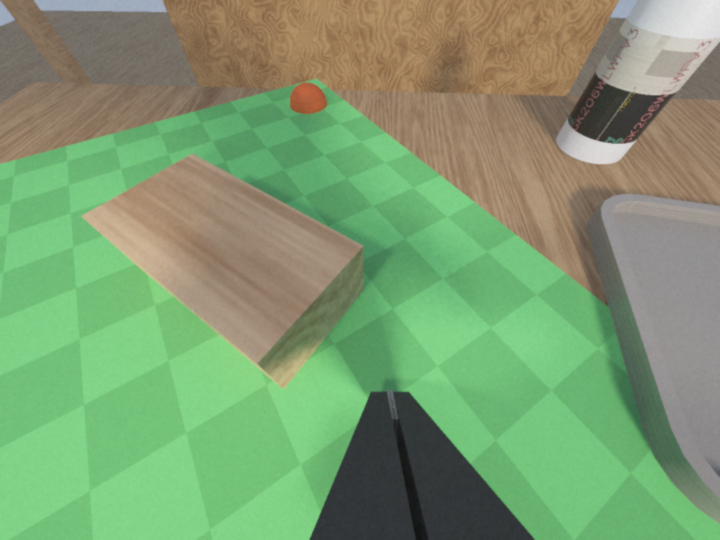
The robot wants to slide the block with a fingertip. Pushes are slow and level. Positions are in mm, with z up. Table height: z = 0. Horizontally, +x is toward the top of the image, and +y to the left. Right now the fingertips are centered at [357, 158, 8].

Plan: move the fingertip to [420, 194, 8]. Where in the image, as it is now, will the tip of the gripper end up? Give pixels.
[309, 265]

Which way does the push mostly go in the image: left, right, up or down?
up

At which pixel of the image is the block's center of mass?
[231, 256]

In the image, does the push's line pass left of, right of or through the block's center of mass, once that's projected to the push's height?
Right of it

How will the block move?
It slides, and turns counterclockwise by about 15° (seen from above).

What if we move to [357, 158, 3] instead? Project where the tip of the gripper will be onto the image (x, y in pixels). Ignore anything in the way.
[388, 404]

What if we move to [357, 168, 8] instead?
[364, 402]
